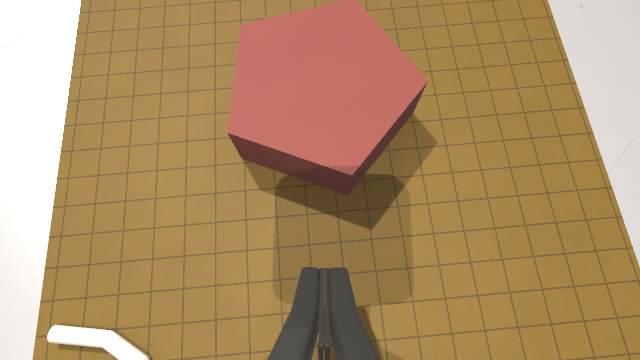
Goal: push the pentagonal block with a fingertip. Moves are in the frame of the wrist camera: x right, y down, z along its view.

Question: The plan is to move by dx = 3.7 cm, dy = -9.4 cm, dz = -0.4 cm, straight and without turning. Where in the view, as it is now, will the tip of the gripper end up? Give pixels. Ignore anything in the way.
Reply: (429, 17)

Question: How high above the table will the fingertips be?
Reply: 5.3 cm

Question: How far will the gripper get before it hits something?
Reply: All the way

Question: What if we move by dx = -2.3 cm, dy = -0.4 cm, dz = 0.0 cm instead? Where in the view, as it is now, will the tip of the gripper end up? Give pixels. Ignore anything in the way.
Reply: (261, 268)

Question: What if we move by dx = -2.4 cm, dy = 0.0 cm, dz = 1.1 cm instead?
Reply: (264, 272)

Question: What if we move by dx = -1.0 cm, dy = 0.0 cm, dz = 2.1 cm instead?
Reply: (300, 266)

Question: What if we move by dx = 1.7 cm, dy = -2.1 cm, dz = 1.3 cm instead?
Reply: (367, 217)

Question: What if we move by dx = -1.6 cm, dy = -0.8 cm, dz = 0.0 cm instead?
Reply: (279, 256)

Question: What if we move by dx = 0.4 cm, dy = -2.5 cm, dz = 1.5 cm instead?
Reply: (334, 209)

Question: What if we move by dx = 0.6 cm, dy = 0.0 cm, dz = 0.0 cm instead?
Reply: (341, 279)
